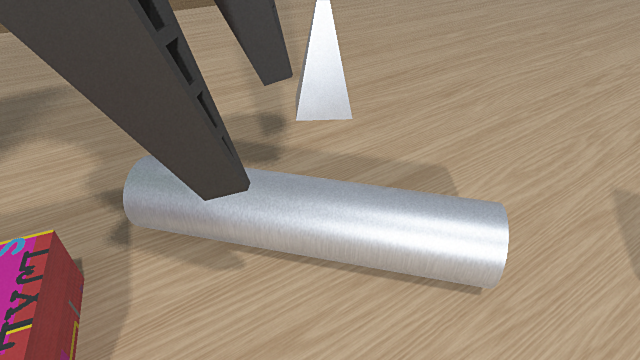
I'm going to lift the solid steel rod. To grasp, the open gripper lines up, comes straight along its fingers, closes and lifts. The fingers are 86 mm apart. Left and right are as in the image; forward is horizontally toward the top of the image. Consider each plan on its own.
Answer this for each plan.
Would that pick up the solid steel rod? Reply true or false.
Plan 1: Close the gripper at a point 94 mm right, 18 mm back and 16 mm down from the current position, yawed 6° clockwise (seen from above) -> false
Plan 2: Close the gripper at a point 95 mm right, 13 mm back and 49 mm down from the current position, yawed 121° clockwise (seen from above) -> false
